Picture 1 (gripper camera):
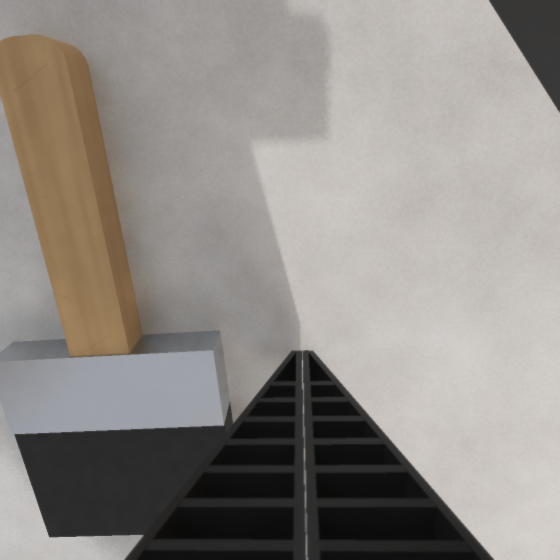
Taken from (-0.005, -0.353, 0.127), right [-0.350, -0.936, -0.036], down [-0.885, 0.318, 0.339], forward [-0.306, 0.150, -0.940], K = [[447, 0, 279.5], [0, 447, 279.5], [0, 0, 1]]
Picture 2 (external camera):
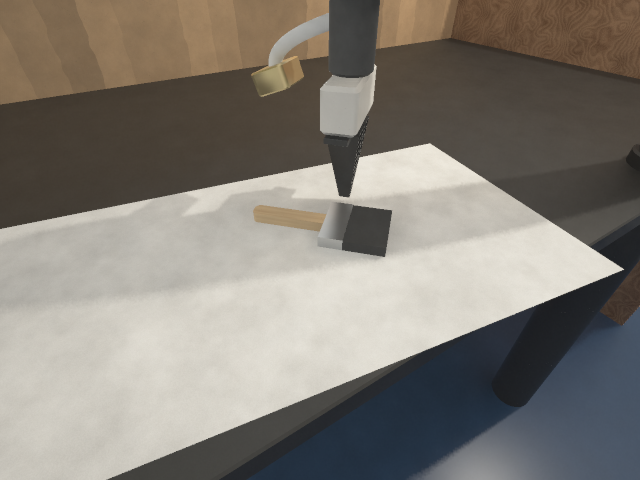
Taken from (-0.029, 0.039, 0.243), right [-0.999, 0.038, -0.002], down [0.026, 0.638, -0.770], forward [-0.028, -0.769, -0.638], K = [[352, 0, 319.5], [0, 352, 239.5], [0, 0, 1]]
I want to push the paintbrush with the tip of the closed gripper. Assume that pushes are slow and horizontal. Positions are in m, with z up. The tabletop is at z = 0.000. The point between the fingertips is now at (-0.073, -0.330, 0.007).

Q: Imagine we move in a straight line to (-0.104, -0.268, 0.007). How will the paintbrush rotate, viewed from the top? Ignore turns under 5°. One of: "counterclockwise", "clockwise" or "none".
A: clockwise
